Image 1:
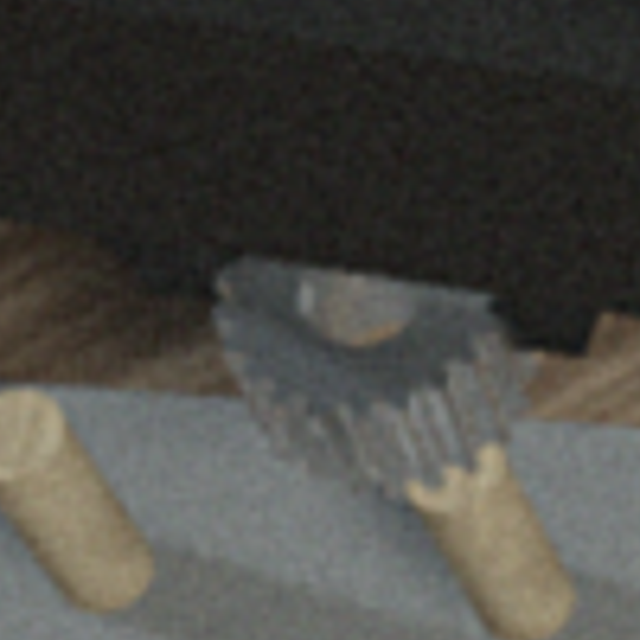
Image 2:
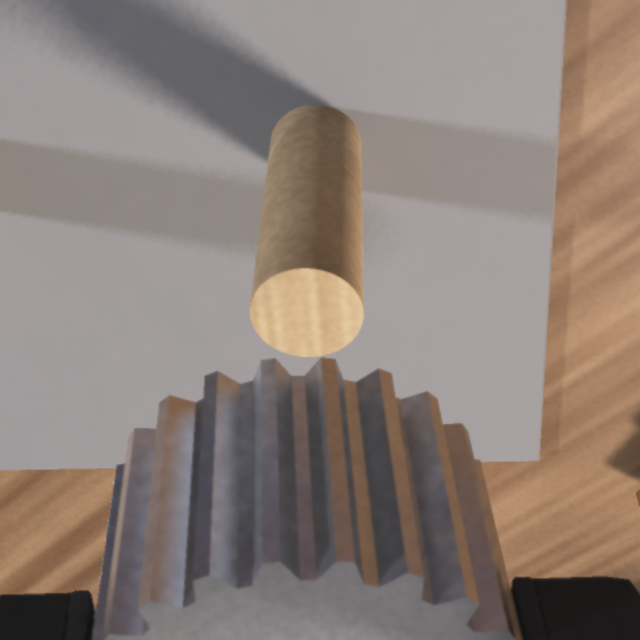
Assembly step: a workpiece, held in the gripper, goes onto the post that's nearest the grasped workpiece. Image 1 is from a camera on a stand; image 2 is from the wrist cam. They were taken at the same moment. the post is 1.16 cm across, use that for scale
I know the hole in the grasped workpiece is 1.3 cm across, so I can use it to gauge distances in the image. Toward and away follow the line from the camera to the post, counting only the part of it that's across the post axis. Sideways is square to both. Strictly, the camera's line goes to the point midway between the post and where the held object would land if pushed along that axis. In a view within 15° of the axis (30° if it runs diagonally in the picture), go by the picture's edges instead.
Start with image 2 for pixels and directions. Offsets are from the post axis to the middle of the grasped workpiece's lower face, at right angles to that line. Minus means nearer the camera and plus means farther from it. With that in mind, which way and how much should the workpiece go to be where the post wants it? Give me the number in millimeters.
-0.8 mm
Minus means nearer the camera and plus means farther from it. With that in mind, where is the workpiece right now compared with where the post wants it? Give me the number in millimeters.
+0.8 mm
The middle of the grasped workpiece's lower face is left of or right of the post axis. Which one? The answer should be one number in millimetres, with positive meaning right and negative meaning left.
0.1
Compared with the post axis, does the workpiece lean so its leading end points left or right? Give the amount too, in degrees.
left, 4°
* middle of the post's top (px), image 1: (451, 466)
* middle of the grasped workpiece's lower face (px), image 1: (395, 374)
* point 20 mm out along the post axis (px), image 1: (405, 382)
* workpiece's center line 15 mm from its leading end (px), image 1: (368, 308)
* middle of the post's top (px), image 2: (306, 314)
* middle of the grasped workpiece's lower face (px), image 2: (297, 495)
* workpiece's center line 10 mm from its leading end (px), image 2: (302, 595)
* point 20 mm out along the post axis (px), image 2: (298, 459)
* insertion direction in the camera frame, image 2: [0.08, -0.56, 0.82]
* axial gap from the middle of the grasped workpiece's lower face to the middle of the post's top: 23.3 mm
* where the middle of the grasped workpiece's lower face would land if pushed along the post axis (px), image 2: (307, 320)
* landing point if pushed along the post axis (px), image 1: (450, 472)
